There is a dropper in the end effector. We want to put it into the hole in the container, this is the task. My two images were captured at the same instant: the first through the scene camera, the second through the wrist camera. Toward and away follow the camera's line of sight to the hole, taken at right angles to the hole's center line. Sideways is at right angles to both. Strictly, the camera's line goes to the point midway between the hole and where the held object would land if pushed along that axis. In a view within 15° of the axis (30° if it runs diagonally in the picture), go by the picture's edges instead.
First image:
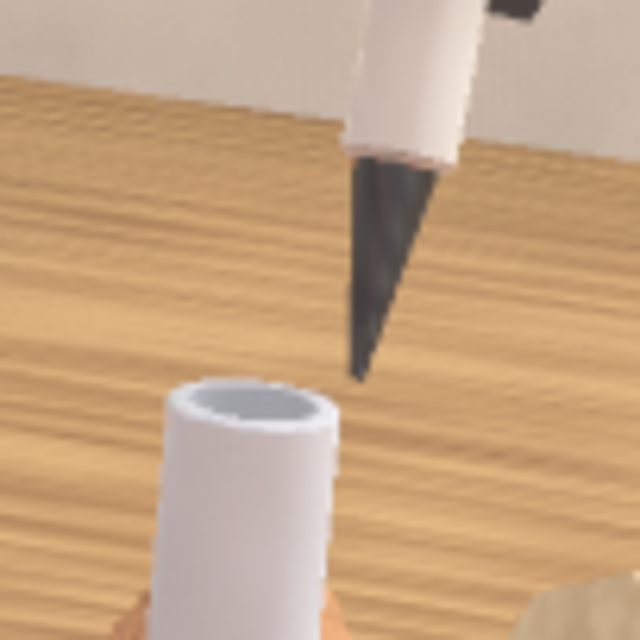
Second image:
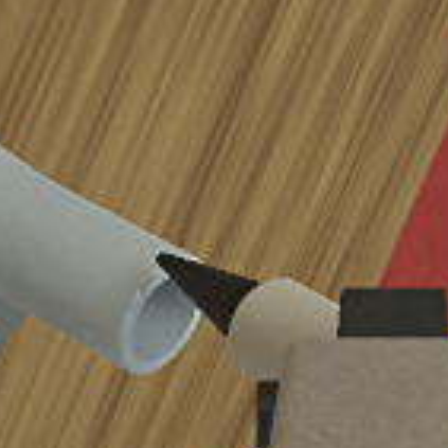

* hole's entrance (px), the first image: [253, 402]
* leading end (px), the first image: [355, 380]
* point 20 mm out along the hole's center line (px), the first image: [271, 211]
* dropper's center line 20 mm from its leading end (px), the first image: [391, 190]
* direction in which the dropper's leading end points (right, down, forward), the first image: [-0.20, 0.97, -0.11]
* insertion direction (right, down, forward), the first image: [-0.07, 0.97, 0.21]
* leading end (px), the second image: [162, 258]
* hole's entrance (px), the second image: [166, 316]
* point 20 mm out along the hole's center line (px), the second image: [285, 383]
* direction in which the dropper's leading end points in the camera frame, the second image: [-0.65, -0.28, 0.71]
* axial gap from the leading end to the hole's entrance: 1 mm
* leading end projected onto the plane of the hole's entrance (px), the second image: [153, 253]
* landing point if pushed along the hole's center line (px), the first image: [354, 393]
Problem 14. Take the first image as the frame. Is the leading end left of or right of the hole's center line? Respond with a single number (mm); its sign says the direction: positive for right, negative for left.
10
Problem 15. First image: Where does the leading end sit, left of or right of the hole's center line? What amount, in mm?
10 mm right
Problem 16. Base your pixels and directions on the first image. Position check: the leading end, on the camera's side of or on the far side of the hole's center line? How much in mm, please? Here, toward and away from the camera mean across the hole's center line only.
7 mm to the far side
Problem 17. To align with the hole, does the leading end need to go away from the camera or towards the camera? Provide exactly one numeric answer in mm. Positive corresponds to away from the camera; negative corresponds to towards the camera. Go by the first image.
-7
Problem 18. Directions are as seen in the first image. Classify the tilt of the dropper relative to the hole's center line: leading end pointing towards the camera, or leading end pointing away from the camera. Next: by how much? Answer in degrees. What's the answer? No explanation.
19.2 degrees towards
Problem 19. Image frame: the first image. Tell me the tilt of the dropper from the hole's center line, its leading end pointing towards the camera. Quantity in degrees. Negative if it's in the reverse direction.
19.2
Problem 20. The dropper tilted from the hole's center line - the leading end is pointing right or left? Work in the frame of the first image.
left
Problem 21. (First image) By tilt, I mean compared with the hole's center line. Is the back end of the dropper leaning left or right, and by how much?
Right, 5.4°
